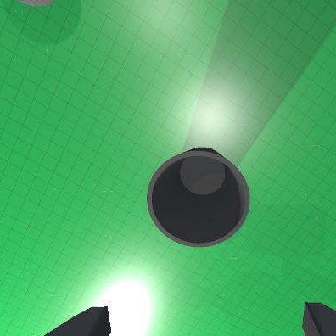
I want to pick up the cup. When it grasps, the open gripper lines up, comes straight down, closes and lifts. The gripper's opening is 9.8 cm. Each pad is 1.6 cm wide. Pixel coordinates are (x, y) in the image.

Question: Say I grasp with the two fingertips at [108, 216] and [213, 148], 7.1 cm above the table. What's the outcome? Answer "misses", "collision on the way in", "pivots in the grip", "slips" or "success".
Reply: collision on the way in
